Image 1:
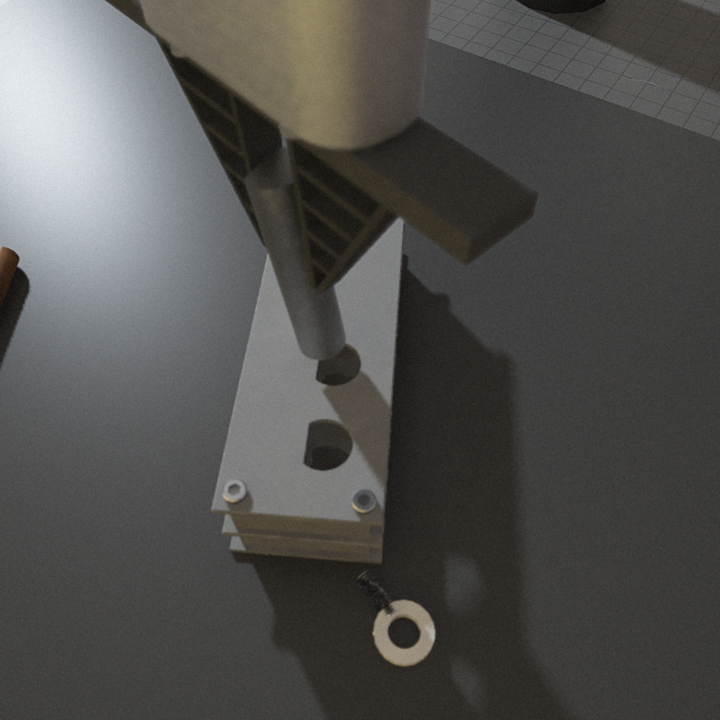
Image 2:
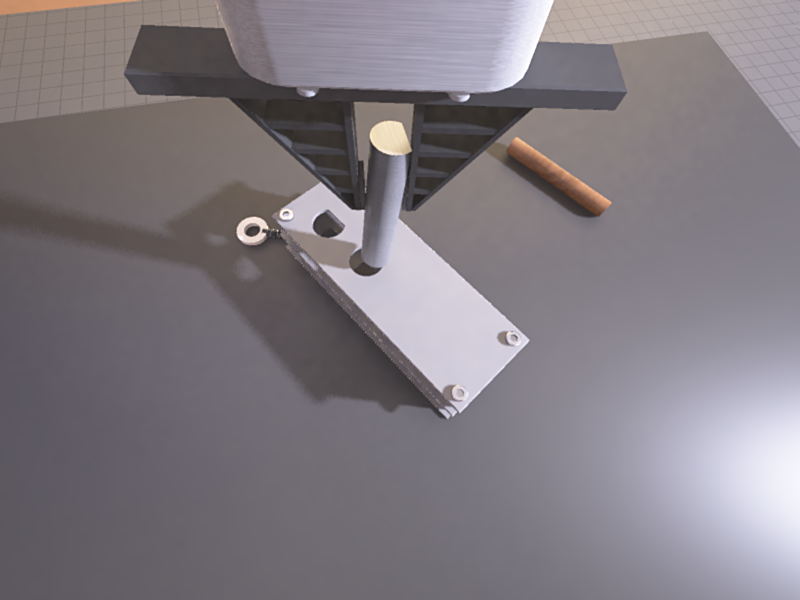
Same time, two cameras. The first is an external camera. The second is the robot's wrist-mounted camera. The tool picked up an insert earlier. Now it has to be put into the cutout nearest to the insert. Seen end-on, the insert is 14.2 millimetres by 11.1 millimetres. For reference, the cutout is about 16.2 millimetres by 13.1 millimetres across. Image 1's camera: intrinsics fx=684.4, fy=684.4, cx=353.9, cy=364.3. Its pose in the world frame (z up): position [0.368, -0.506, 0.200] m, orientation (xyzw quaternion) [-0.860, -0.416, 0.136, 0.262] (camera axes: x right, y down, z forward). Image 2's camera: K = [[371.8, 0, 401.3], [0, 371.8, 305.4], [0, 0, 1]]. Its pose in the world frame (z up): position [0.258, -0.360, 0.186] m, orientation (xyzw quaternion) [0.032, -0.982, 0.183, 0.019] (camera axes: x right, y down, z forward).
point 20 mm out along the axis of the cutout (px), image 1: (331, 322)
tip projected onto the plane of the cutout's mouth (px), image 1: (323, 353)
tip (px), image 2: (377, 254)
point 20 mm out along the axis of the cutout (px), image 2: (364, 238)
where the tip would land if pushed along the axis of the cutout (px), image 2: (377, 260)
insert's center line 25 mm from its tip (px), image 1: (306, 284)
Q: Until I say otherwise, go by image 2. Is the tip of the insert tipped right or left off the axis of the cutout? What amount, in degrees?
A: 5.5° left
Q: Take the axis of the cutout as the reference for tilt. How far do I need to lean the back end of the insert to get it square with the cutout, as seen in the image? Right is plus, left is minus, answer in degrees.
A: -5.5°
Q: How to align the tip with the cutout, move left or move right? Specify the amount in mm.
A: 5 mm left
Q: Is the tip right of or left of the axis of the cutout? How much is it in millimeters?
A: 5 mm right
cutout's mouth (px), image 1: (334, 363)
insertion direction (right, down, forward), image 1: [0.02, 0.56, 0.83]
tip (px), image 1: (322, 340)
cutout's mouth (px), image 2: (366, 260)
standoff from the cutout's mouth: 6 mm
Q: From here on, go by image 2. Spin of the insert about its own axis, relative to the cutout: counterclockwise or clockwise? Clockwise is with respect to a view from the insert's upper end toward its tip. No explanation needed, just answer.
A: clockwise
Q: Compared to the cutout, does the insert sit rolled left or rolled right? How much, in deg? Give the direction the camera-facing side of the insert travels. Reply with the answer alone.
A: 28.7° left
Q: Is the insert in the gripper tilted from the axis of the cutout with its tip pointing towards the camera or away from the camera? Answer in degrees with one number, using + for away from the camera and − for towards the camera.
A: -3.9
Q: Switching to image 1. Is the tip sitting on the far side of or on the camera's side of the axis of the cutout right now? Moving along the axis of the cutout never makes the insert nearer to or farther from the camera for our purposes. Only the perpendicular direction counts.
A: far side
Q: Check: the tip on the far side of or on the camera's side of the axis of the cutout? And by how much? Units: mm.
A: 4 mm to the far side
